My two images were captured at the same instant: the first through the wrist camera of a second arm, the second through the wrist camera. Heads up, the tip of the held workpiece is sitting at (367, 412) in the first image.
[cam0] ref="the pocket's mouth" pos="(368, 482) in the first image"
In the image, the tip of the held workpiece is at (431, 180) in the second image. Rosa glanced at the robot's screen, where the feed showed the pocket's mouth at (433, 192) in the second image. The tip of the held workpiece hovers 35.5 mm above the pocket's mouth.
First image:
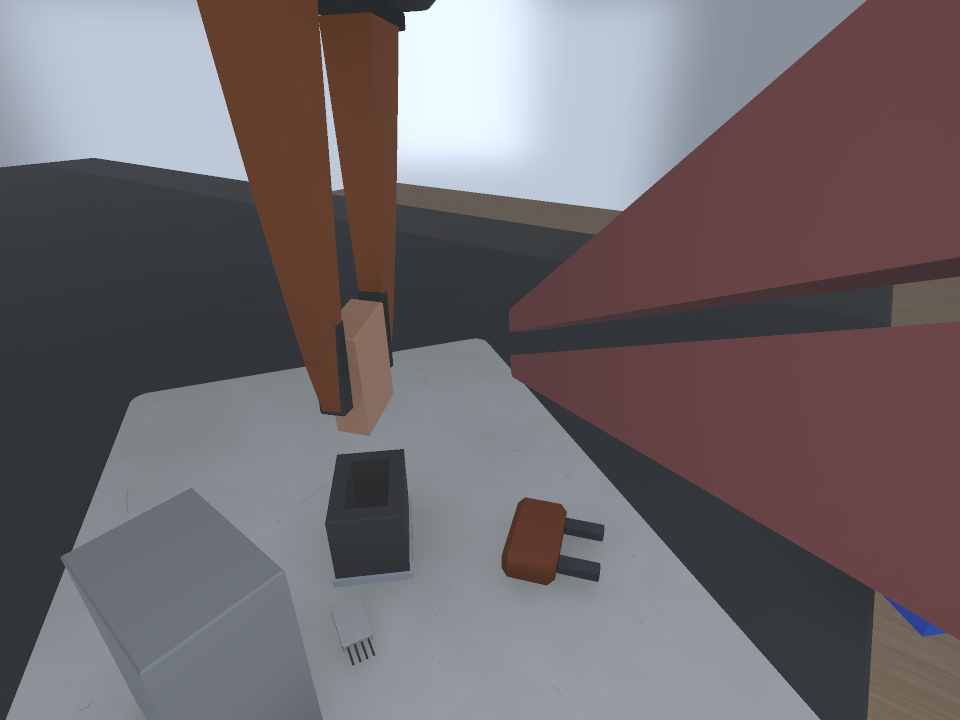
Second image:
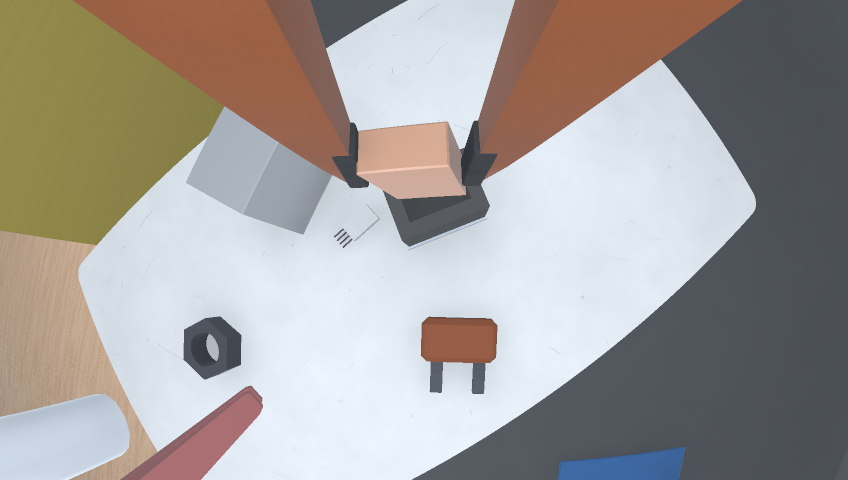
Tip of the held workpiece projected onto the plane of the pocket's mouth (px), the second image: (435, 200)

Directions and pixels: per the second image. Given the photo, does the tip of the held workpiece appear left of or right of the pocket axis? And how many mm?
Right, 1 mm

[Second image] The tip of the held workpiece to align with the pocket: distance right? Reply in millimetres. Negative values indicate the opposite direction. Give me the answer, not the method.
-1

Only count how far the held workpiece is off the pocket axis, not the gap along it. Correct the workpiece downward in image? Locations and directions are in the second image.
No

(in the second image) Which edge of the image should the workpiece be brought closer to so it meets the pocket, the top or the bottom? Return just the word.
top
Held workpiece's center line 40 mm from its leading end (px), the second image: (404, 150)
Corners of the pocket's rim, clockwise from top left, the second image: (396, 187), (457, 164), (471, 198), (409, 222)
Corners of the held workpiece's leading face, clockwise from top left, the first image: (365, 391), (391, 395), (369, 435), (340, 431)

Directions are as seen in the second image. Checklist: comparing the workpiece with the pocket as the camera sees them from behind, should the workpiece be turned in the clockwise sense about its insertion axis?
No

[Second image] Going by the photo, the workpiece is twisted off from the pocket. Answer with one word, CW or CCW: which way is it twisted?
CW

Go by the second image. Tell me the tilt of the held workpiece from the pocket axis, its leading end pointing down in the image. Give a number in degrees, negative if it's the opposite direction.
-3
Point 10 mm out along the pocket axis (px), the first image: (365, 463)
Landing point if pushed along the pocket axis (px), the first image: (376, 482)
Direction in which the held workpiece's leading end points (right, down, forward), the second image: [0.19, 0.06, 0.98]
